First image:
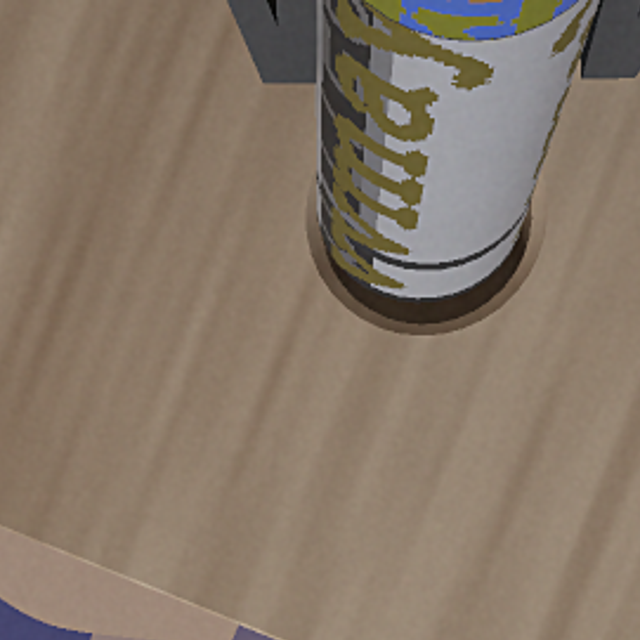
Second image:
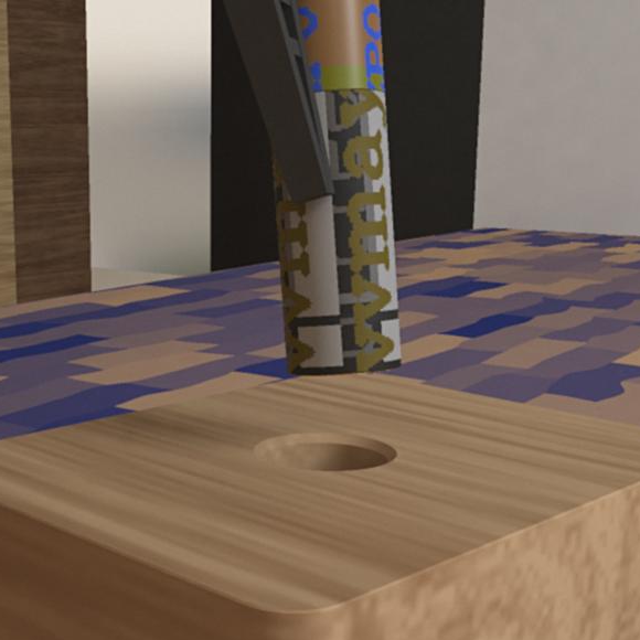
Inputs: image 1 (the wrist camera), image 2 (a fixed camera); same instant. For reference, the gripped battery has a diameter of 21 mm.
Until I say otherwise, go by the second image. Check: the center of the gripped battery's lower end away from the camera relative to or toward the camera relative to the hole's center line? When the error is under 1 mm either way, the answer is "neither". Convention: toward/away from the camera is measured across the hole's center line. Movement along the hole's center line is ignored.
toward
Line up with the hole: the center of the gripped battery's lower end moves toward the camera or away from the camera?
away
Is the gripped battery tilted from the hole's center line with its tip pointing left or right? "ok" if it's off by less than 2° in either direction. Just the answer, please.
right
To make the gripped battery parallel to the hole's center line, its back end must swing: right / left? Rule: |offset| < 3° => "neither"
right
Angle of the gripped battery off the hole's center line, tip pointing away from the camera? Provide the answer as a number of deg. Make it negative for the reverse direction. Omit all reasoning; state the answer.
-7.2
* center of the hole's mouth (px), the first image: (425,214)
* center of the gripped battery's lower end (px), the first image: (419,203)
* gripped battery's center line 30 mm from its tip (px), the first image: (446,45)
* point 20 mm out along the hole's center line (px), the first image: (421,155)
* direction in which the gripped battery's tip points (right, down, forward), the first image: [0.02, 0.09, 1.00]
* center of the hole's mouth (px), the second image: (324,450)
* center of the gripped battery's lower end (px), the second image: (344,370)
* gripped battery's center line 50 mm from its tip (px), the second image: (325,96)
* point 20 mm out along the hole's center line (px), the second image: (327,347)
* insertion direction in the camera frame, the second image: [0.00, 0.98, 0.22]
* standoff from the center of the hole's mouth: 16 mm
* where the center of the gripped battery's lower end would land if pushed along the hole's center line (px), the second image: (341,453)
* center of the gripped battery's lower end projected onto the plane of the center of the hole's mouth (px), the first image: (422,245)
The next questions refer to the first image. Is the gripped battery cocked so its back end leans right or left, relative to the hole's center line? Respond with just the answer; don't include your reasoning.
right
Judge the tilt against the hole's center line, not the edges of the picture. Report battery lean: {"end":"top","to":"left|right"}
{"end":"top","to":"right"}
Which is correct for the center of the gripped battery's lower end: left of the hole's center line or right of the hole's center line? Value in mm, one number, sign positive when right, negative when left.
0
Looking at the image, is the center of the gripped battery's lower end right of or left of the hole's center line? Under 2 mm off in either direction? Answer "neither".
neither
